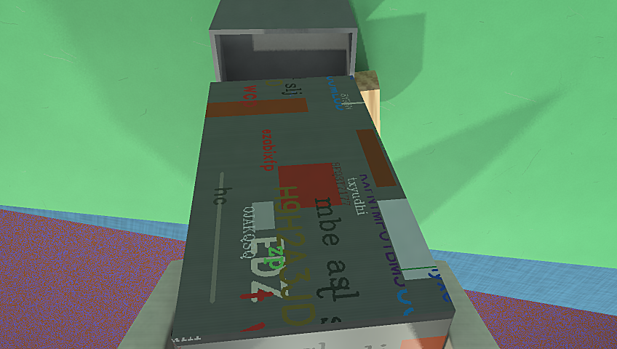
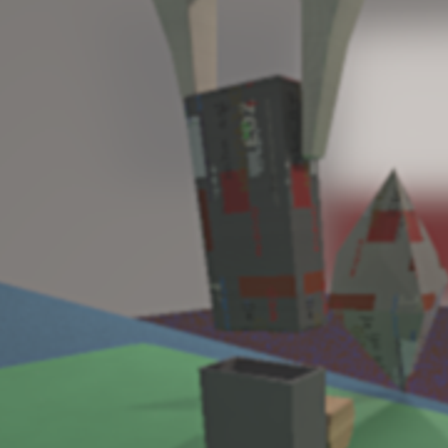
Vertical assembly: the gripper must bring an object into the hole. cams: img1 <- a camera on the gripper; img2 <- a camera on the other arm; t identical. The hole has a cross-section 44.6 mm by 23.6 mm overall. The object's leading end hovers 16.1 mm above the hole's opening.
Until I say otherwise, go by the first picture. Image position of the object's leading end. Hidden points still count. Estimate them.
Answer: (283, 109)
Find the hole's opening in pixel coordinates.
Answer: (284, 67)
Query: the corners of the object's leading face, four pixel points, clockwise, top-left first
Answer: (213, 83), (349, 76), (346, 133), (222, 140)
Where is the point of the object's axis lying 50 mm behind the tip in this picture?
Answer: (297, 217)
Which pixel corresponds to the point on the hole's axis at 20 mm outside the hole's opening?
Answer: (284, 96)
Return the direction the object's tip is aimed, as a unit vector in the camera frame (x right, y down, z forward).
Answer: [-0.11, -0.61, 0.78]
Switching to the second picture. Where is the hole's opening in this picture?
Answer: (262, 367)
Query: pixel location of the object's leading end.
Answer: (270, 327)
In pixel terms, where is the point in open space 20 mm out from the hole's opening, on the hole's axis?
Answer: (260, 320)
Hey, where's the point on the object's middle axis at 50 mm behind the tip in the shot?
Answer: (258, 197)
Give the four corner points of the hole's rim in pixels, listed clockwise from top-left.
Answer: (203, 367), (237, 356), (321, 368), (290, 381)
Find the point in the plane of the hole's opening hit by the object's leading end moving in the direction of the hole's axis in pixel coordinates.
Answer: (272, 364)
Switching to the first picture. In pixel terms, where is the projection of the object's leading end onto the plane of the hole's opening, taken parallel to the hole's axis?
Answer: (284, 86)
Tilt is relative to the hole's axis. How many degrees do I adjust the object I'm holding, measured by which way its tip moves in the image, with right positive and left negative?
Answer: 4°
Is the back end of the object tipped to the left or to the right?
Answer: right
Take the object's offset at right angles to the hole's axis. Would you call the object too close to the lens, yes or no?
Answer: No
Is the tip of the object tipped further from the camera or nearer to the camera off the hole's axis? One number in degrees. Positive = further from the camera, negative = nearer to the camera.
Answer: 1
